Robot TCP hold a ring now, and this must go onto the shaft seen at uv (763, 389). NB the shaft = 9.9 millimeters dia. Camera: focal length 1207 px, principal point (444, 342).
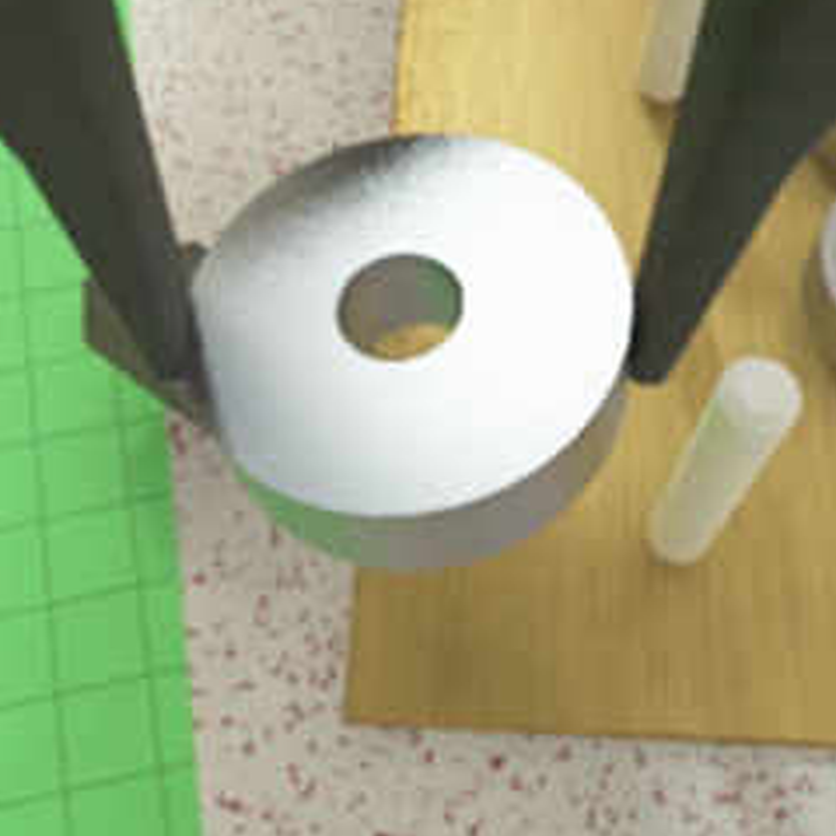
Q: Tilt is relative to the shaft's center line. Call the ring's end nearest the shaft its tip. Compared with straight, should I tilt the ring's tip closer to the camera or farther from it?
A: Farther from the camera.
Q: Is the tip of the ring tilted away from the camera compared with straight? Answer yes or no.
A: no
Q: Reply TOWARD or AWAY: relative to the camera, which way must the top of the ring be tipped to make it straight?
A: TOWARD
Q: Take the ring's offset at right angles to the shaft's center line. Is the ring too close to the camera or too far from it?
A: Too close
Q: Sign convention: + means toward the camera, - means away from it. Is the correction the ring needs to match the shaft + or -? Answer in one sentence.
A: The correction is -.
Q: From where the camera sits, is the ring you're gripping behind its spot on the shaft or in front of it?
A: In front
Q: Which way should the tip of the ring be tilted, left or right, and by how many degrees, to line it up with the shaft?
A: Left, 9 degrees
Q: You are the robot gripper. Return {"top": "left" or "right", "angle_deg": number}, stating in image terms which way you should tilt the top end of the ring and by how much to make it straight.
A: {"top": "right", "angle_deg": 9}
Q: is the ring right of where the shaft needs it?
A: no
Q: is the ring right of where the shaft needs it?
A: no
